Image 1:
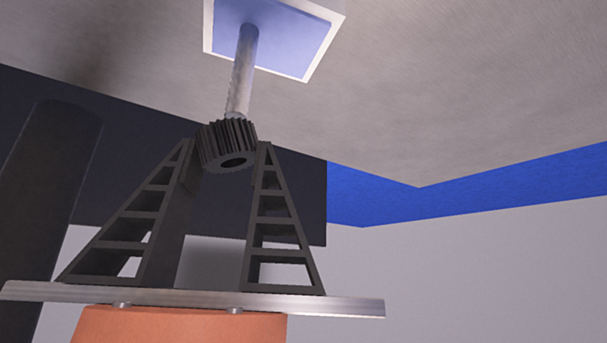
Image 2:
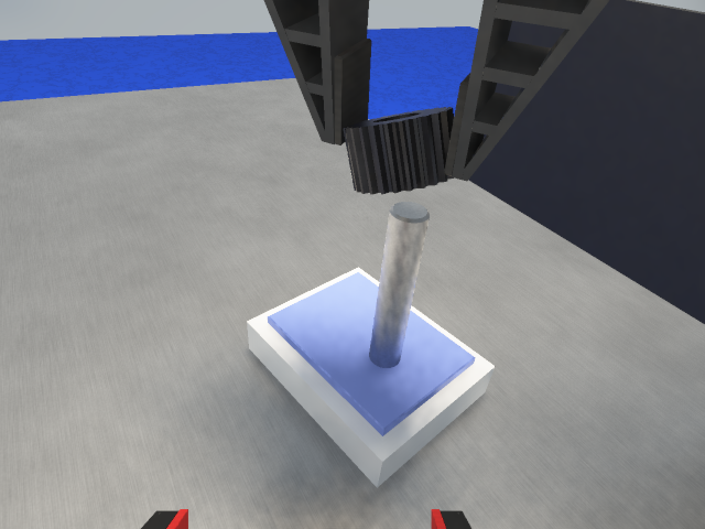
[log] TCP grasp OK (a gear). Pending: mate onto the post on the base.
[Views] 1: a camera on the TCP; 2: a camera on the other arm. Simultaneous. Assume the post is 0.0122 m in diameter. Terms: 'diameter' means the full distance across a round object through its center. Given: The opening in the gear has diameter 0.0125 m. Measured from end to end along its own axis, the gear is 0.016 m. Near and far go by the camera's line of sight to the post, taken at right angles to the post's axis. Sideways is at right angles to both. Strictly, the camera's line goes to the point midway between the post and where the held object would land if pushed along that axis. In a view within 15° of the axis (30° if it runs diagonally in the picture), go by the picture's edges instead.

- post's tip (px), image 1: [235, 118]
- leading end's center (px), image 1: [225, 132]
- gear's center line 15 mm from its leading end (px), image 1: [233, 160]
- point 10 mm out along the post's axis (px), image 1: [232, 134]
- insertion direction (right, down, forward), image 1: [0.04, -0.93, 0.35]
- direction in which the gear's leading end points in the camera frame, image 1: [-0.31, -0.93, 0.21]
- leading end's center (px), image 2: [405, 180]
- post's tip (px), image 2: [410, 209]
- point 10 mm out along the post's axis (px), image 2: [415, 179]
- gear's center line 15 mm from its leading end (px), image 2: [397, 122]
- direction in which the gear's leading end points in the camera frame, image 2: [0.18, 0.92, 0.35]
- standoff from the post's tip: 13.9 mm
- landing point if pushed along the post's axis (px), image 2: [398, 224]
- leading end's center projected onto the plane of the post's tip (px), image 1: [229, 107]
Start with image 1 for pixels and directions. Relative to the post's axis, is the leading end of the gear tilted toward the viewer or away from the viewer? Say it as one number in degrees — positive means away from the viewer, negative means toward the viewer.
0
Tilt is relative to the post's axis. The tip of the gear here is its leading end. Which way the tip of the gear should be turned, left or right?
It should be turned to the right.
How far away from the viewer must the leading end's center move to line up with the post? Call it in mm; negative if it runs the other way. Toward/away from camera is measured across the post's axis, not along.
9.1
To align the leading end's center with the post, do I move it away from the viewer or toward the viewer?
away
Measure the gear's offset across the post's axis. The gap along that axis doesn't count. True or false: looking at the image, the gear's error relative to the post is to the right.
False
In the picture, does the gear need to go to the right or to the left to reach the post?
It needs to go to the right.
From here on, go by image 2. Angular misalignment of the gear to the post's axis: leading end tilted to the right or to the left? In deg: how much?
right, 17°
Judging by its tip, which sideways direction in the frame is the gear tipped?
Right
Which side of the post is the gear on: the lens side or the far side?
the lens side
